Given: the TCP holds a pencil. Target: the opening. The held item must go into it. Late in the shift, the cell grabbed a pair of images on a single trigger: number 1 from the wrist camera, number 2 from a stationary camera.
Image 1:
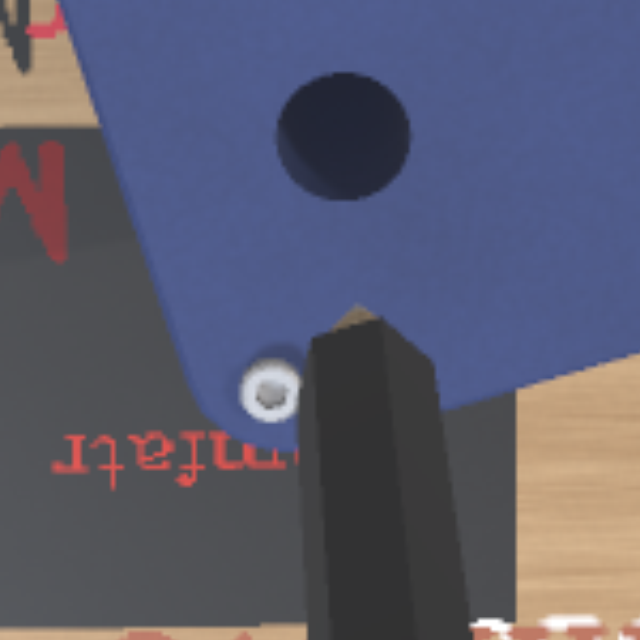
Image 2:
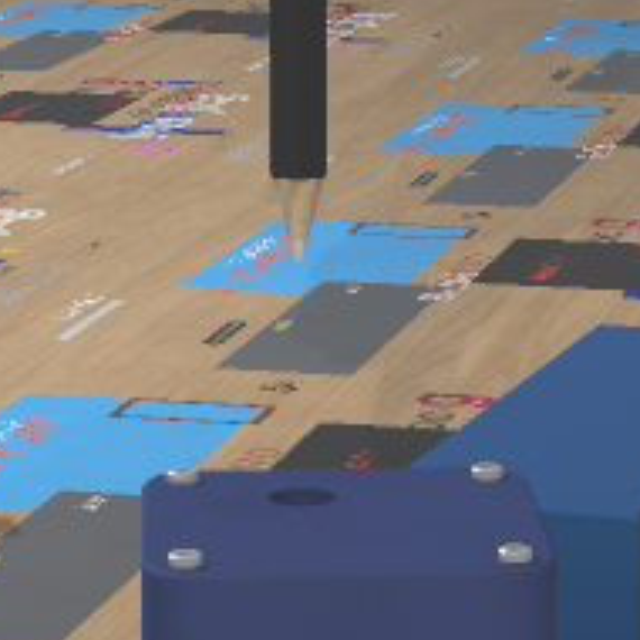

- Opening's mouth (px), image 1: (343, 137)
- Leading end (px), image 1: (357, 312)
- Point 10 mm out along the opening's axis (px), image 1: (347, 185)
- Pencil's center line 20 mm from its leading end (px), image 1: (370, 441)
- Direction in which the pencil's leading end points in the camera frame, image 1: [-0.01, -0.24, 0.97]
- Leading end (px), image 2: (298, 260)
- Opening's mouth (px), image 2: (302, 497)
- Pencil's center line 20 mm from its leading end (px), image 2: (298, 108)
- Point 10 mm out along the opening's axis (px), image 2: (302, 424)
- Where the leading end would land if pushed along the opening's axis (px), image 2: (299, 497)
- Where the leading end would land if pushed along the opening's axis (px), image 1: (343, 142)
